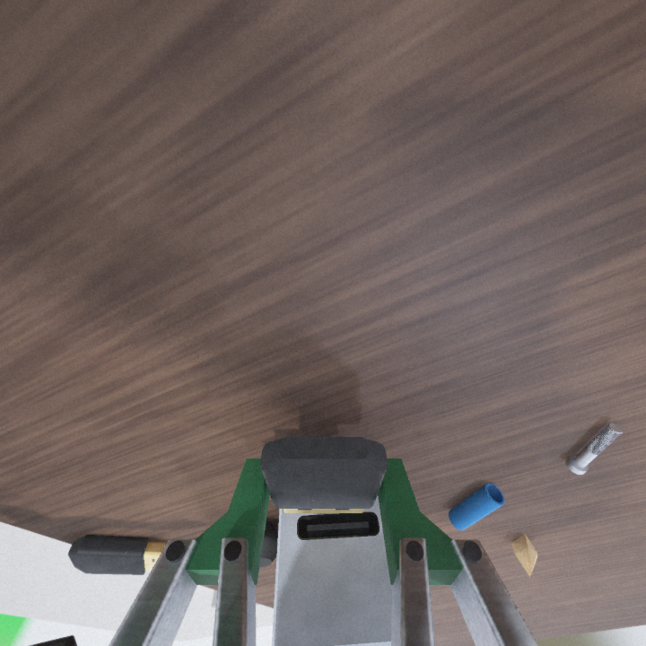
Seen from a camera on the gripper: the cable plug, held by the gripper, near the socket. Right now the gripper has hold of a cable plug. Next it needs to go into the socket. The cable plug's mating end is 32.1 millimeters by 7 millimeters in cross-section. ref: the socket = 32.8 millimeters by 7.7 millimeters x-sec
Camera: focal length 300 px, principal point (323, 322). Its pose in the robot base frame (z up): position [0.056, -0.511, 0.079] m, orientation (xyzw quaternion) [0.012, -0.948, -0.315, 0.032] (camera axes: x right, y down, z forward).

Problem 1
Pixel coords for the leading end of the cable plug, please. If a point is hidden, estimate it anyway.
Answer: (323, 503)
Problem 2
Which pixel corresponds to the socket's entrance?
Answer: (338, 525)
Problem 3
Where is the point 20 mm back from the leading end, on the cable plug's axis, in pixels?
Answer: (323, 484)
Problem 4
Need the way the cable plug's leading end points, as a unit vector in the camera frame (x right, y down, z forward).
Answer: [0.00, 0.74, 0.67]
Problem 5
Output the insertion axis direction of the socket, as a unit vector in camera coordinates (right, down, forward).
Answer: [0.00, 0.80, 0.60]
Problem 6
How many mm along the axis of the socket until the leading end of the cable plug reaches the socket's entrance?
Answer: 14 mm
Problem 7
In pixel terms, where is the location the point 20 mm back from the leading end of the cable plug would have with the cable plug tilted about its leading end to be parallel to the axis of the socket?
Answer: (323, 478)
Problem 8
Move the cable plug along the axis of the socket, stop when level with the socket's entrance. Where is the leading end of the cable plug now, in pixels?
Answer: (323, 518)
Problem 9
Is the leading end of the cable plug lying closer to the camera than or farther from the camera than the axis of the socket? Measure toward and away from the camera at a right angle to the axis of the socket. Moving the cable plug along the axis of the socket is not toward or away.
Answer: farther
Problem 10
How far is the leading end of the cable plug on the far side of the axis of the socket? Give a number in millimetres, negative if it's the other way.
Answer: 2
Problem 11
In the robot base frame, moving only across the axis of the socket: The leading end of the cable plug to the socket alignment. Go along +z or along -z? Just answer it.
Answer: +z
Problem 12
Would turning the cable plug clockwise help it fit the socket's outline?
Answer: No.
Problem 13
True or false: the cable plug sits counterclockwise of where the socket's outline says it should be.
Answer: False.
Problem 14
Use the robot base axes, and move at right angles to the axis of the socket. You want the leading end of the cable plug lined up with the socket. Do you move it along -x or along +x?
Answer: -x
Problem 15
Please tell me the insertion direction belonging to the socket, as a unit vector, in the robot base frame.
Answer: [-0.04, 1.00, 0.00]
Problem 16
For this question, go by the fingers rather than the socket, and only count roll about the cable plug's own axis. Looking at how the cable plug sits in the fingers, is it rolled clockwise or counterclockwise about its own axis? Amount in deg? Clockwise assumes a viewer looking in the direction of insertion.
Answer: 0°
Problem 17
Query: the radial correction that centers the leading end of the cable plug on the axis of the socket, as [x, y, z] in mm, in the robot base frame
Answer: [-5.9, -0.3, 3.0]
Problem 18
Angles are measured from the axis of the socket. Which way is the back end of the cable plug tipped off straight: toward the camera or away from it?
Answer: The back end is tipped toward the camera.
